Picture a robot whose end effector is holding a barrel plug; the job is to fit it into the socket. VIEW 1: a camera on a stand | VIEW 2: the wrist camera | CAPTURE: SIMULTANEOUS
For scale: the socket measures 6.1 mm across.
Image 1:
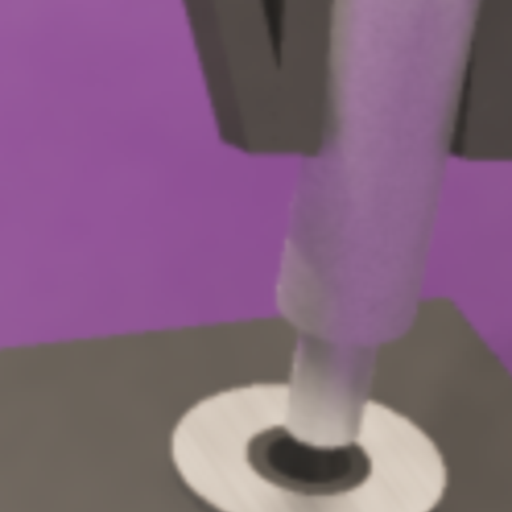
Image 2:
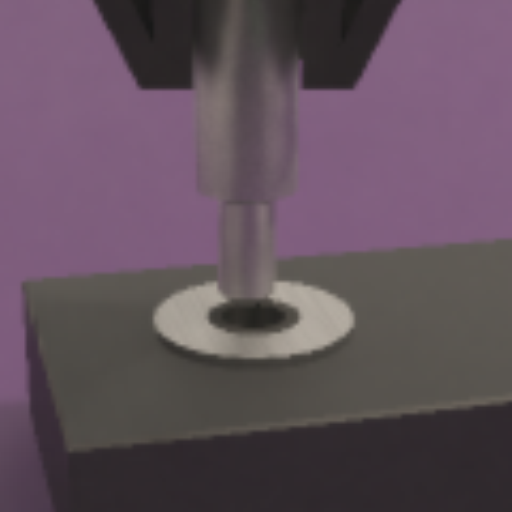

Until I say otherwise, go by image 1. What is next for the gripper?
Swing the barrel plug's upper end 2 degrees further from the camera, pivoting on its lower end. Shift the barrel plug 0.05 cm to the left. Then guide it straight in.
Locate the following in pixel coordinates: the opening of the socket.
[308, 459]
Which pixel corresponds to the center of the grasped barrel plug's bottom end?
[320, 433]
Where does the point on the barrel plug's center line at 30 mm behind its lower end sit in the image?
[390, 69]
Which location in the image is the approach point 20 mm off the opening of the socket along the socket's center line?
[350, 217]
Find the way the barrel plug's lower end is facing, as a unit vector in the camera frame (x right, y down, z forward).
[-0.06, 0.78, 0.63]
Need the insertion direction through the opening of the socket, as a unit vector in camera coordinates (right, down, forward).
[-0.06, 0.80, 0.59]
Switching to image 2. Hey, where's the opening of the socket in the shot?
[253, 316]
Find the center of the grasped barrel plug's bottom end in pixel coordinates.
[247, 297]
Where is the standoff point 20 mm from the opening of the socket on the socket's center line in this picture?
[254, 116]
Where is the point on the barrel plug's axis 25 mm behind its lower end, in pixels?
[247, 40]
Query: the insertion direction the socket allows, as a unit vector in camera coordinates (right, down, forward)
[0.00, 0.93, 0.37]
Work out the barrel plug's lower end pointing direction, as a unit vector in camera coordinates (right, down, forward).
[0.00, 0.95, 0.33]
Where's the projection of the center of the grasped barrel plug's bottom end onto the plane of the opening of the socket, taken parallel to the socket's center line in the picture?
[247, 317]
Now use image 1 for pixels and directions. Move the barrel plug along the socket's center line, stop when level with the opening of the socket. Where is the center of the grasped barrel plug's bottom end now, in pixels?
[316, 457]
